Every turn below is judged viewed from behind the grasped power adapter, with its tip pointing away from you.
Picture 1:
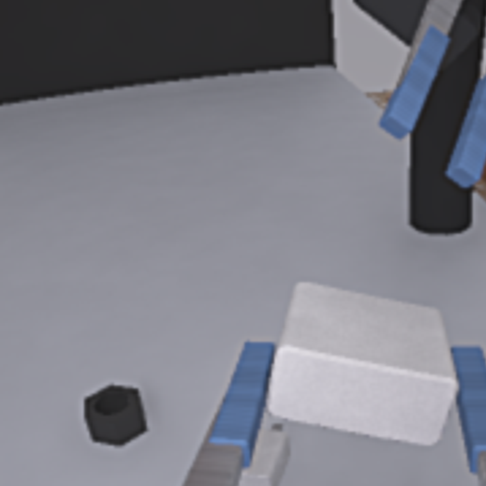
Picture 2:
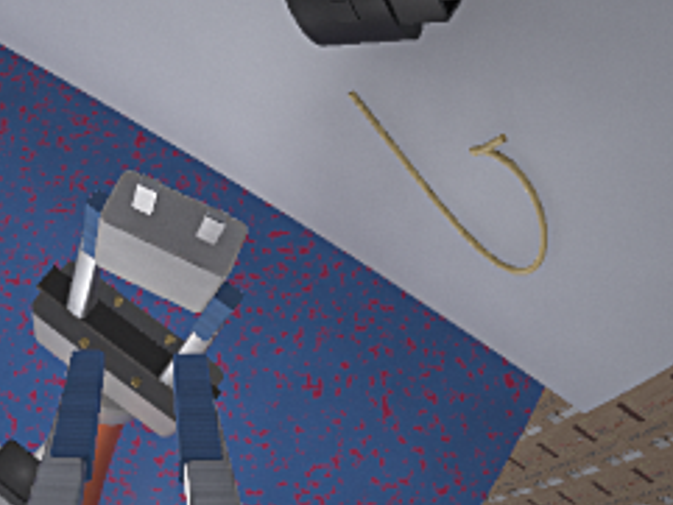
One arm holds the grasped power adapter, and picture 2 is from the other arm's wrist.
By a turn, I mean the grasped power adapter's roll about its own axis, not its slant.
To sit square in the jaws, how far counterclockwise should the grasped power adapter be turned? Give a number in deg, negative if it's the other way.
12
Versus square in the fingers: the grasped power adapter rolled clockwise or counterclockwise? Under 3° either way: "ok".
clockwise
